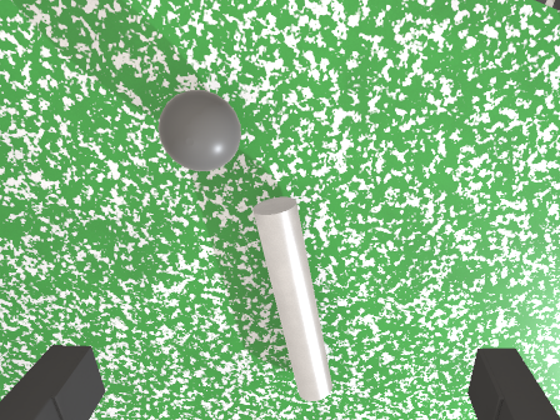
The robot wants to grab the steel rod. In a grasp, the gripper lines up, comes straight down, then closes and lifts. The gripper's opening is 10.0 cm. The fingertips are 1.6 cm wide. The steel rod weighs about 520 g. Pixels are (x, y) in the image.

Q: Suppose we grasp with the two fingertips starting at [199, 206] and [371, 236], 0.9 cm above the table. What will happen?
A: It swings in the fingers, since they grip too far from its center of mass.
